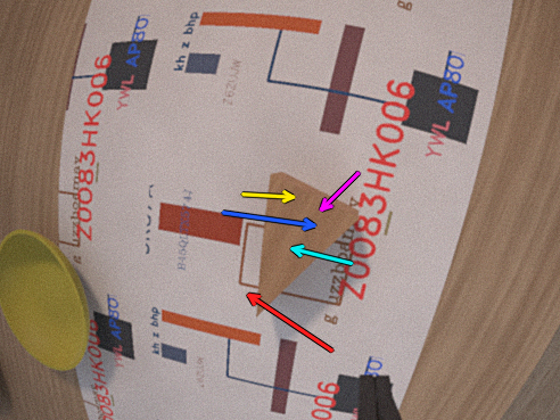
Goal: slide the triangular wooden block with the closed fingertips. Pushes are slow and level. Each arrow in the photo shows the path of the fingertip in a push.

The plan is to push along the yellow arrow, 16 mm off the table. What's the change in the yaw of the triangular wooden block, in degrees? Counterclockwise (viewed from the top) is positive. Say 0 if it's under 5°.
-24

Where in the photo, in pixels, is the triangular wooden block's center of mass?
(297, 233)
